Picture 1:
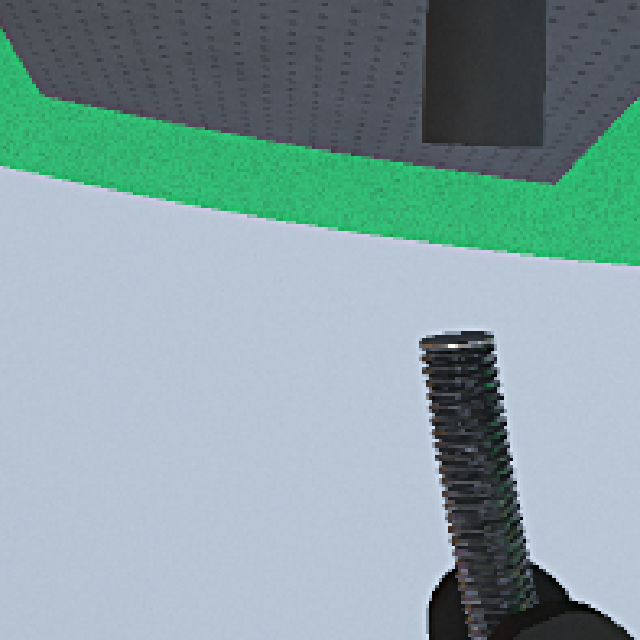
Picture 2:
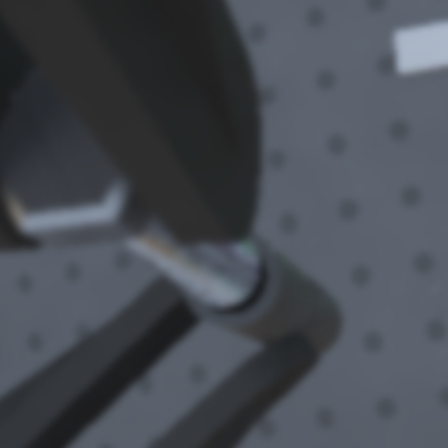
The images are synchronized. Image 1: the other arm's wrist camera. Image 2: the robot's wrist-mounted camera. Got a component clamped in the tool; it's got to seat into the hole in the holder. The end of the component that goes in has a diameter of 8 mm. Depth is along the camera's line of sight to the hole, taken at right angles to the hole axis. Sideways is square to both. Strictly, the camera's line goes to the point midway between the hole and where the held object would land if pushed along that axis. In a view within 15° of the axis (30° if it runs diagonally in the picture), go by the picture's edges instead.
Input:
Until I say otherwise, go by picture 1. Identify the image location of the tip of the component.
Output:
[456, 337]
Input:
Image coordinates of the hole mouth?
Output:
[482, 146]
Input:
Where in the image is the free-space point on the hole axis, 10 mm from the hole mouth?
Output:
[482, 249]
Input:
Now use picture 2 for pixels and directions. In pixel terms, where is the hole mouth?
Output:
[230, 277]
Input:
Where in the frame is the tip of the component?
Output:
[224, 269]
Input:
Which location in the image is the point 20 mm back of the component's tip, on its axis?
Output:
[161, 219]
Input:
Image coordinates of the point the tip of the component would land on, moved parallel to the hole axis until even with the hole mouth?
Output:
[260, 291]
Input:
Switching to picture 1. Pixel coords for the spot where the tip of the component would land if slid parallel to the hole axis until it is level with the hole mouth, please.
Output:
[455, 145]
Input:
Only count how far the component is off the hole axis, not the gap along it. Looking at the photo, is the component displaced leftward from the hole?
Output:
Yes
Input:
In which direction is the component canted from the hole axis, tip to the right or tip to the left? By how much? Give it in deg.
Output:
left, 6°
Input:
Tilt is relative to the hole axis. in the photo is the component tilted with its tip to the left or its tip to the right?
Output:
left
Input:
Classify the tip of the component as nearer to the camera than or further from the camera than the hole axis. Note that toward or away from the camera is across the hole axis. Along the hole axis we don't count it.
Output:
further
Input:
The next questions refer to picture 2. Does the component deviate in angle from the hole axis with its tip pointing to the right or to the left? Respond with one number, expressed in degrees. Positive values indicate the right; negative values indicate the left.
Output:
4
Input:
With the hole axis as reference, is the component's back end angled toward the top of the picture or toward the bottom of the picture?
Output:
up
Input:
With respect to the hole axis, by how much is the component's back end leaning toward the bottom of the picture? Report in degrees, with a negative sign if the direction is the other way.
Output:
-5
